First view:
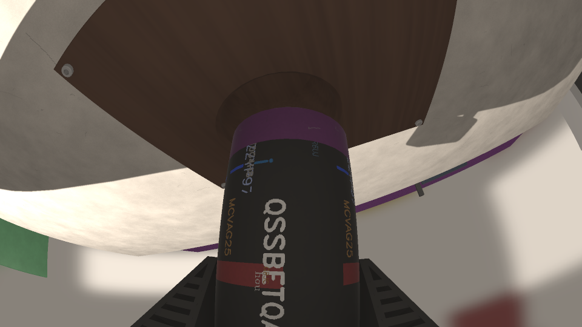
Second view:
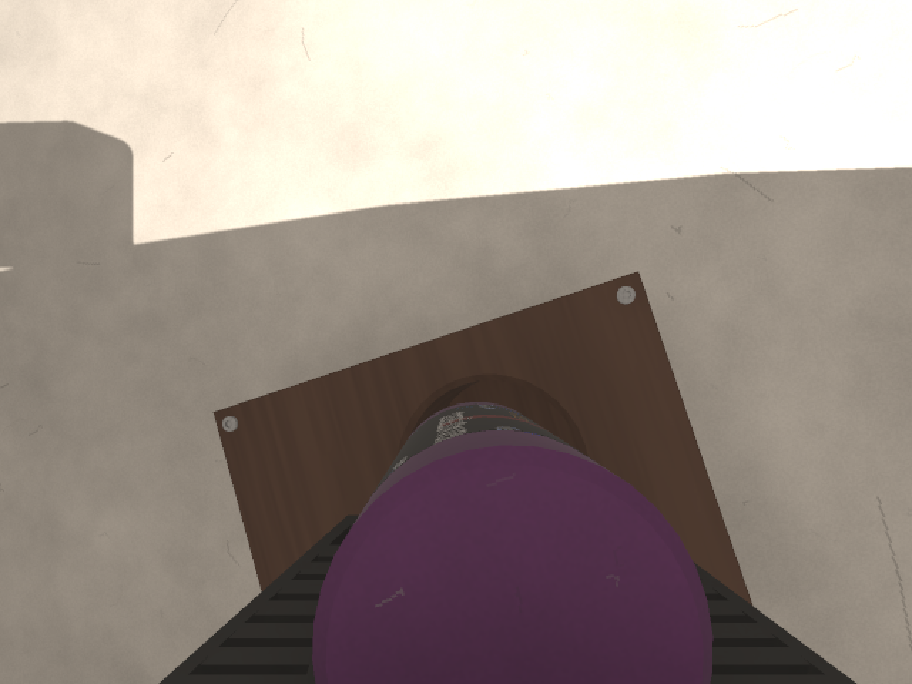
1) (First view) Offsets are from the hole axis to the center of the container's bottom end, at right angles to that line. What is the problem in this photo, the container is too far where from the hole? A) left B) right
B
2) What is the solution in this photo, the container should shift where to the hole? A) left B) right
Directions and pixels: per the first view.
A
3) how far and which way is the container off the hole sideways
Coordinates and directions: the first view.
2 mm right
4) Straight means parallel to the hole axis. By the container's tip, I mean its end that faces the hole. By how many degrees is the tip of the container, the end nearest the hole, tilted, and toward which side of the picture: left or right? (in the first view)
12° to the right
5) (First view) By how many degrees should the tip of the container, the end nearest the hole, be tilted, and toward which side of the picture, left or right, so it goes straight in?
12° to the left
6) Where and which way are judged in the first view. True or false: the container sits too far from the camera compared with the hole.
False
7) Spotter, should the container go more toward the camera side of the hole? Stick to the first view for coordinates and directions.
No
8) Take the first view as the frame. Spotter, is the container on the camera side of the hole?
Yes
